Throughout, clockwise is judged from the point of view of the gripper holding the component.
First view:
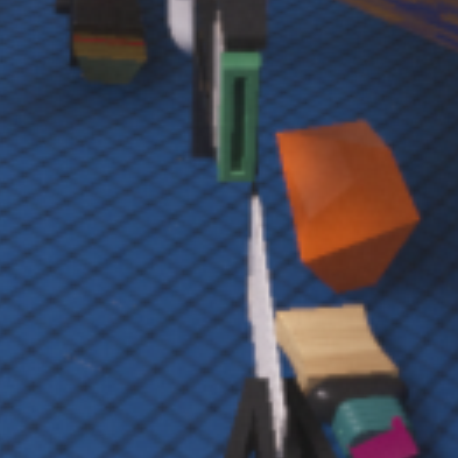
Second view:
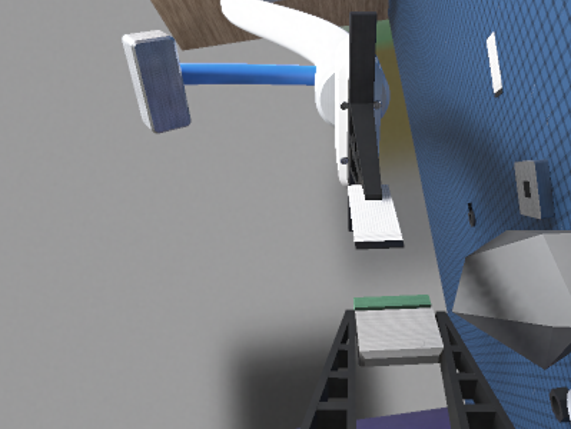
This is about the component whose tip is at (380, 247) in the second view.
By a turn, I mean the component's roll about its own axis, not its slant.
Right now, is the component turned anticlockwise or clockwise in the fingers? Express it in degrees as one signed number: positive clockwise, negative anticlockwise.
0
